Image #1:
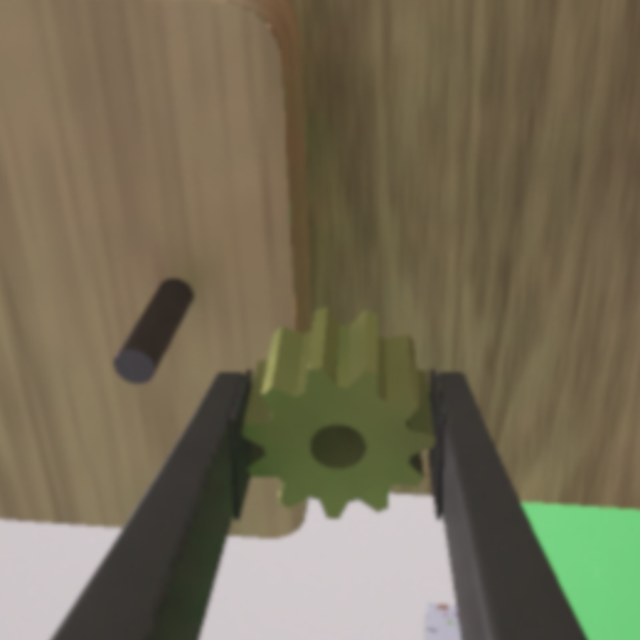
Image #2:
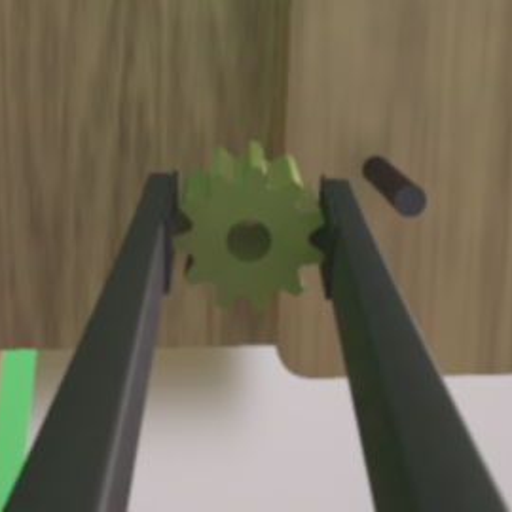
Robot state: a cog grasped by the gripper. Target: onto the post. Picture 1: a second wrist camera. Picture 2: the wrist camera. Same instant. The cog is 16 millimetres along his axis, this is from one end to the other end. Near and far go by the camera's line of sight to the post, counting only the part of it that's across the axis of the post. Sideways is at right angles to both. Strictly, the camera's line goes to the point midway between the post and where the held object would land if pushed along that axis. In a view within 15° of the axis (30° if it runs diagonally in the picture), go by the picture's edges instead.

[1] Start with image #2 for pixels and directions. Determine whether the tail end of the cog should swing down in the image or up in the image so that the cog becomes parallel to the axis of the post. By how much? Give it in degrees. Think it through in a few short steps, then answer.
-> Leading end at (247, 206)
10 mm back along its center line: (248, 227)
If it were straight, that would be at (253, 225)
The difference has a component of 1.9 px down in the image
At about 5.24 px/mm, that's 1.9 / 5.24 = 0.4 mm
Its tail end leans asin(0.4 / 10) = 2° that way, so its leading end points up in the image
=> 2° up

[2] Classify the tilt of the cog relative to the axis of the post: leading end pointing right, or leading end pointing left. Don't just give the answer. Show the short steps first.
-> Leading end at (247, 206)
10 mm back along its center line: (248, 227)
If it were straight, that would be at (253, 225)
The difference has a component of 4.9 px left
At about 5.4 px/mm, that's 4.9 / 5.4 = 0.9 mm
Its tail end leans asin(0.9 / 10) = 5° that way, so its leading end points right
=> right
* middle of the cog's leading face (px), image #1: (341, 380)
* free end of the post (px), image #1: (134, 367)
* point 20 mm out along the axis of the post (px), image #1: (85, 452)
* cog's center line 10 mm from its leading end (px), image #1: (339, 421)
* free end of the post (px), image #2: (410, 201)
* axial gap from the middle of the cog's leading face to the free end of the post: 1.5 mm
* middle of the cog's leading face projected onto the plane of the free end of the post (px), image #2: (246, 204)
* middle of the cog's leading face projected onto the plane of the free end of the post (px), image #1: (342, 375)

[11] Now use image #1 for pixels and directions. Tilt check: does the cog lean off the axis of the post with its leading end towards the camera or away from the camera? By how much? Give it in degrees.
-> 4° away
